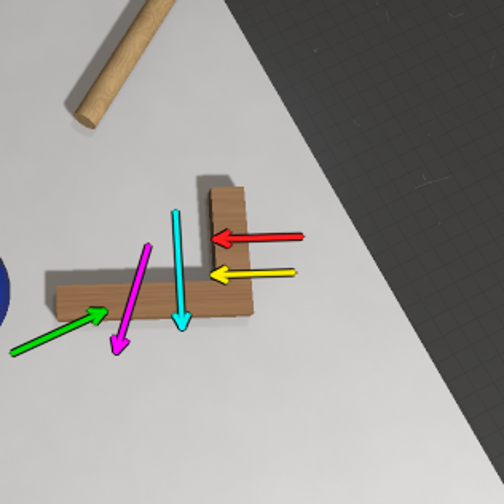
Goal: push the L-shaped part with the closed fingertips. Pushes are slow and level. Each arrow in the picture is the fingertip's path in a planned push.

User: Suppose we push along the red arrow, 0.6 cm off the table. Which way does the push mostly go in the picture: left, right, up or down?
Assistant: left

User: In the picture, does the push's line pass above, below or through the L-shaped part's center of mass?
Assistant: Above it

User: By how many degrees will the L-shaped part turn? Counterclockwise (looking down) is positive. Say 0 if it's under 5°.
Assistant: 13
